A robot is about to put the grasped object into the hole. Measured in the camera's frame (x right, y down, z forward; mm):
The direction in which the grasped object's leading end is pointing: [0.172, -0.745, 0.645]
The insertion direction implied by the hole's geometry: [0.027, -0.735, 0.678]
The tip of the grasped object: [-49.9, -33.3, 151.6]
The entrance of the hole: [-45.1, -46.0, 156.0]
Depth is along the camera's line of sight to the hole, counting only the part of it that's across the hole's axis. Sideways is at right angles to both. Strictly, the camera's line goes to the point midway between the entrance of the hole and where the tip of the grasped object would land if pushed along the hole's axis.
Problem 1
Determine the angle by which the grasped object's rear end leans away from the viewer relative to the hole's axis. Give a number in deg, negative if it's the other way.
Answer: +6
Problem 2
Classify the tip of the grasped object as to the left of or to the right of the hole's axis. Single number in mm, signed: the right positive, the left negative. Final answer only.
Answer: -1.1
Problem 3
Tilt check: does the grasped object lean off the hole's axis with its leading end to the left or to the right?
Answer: right
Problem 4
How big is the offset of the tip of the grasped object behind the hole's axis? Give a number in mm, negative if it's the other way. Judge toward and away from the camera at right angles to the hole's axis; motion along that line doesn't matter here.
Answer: +6.9
